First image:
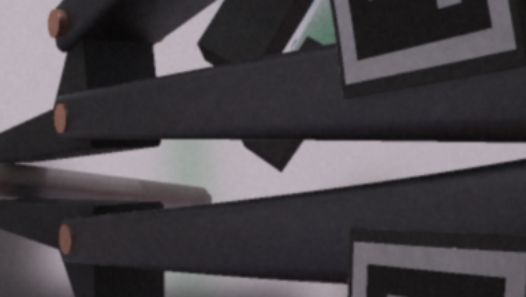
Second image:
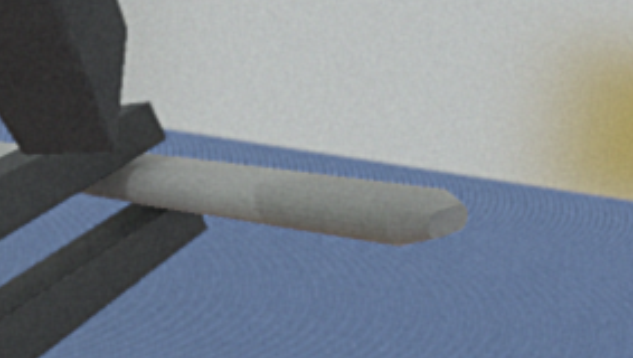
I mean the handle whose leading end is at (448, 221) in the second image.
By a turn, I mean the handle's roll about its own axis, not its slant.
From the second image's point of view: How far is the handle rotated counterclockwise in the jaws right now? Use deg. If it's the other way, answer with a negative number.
-17.6
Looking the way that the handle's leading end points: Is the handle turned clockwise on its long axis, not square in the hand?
No
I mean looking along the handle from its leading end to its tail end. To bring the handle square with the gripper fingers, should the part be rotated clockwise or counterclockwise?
Counterclockwise
